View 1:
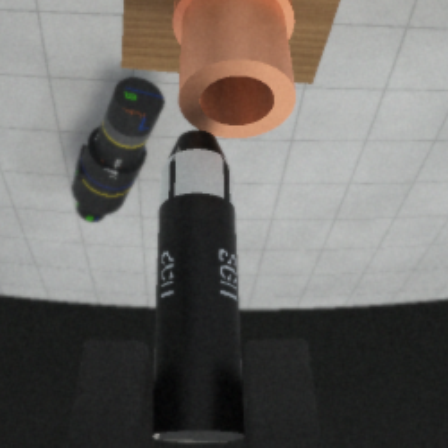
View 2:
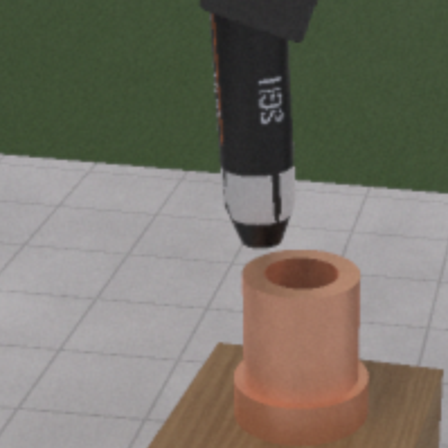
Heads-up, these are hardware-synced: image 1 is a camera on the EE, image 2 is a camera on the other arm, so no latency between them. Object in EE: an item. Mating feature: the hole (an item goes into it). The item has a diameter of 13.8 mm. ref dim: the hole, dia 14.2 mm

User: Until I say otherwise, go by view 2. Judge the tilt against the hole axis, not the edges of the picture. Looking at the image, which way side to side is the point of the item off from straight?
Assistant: Right

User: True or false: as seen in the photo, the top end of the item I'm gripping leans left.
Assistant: True

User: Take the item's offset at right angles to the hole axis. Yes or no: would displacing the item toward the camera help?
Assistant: Yes

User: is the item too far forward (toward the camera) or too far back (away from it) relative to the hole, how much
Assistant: too far back, 8.9 mm

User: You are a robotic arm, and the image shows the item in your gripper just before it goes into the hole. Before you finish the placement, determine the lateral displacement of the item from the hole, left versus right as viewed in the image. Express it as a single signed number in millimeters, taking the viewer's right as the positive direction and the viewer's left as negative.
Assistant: -7.6 mm

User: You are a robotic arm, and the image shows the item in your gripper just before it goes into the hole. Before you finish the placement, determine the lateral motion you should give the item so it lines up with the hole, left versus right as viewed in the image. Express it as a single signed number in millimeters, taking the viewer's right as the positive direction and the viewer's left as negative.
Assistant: +7.6 mm

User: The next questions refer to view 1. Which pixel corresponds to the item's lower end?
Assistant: (197, 141)

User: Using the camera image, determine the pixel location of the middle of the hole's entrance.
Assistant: (237, 101)

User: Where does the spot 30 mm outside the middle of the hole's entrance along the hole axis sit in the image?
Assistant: (243, 240)

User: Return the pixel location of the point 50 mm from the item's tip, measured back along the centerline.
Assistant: (198, 395)

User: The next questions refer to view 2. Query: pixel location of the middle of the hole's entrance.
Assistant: (301, 273)

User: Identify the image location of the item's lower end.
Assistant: (261, 240)

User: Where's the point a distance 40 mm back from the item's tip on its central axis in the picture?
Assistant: (250, 39)

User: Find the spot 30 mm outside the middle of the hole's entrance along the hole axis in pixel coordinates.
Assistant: (302, 123)

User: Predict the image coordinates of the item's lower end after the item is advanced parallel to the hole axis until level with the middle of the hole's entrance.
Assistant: (262, 253)

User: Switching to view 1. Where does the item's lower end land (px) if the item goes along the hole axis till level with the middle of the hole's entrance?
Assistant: (197, 130)

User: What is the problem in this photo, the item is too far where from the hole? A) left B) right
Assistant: A
